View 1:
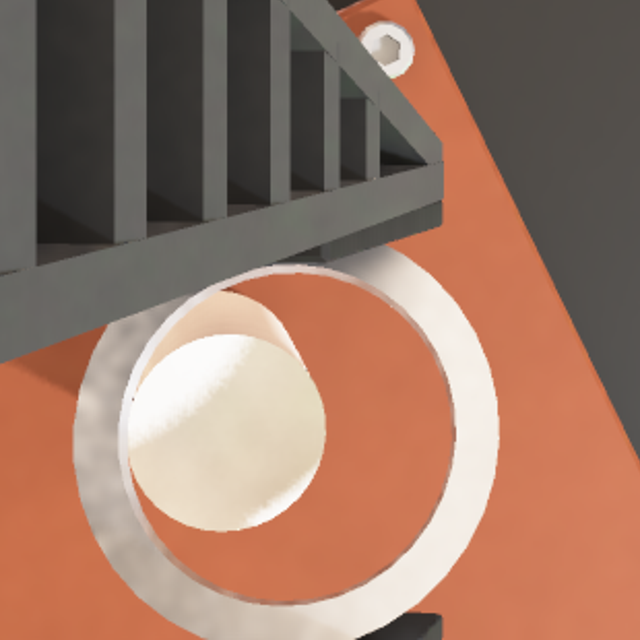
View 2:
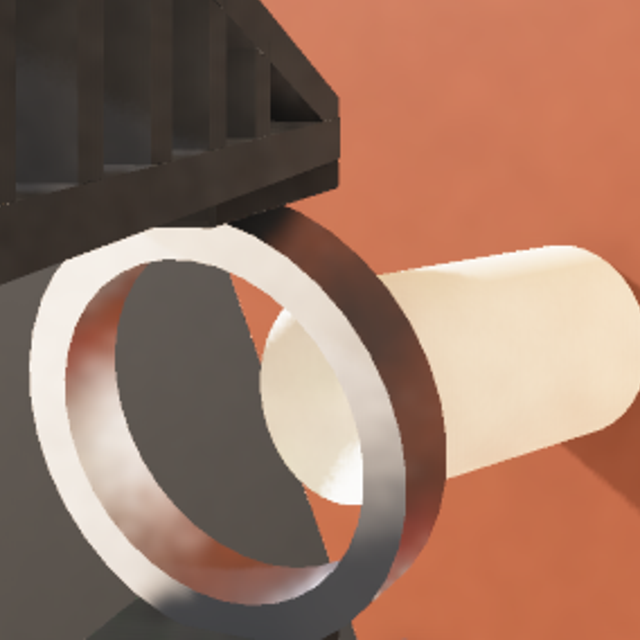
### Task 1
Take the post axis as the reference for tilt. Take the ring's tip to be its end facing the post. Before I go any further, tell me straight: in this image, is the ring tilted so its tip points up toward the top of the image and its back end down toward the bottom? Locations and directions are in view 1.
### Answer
No
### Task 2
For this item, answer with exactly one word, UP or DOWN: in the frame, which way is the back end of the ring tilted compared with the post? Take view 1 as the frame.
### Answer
UP
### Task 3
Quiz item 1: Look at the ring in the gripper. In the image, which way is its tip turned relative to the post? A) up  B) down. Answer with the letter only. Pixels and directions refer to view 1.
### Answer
B
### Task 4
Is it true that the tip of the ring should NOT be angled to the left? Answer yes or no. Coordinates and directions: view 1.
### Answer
no
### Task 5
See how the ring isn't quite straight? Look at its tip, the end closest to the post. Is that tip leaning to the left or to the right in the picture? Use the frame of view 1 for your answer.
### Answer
Right
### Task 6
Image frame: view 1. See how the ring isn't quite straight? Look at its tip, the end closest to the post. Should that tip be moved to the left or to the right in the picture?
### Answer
Left
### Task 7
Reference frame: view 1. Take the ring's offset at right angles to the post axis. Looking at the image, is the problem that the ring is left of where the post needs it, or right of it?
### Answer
It's right of it.
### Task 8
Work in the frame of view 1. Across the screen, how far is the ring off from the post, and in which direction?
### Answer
5 mm to the right
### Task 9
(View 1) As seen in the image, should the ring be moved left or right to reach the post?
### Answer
Left
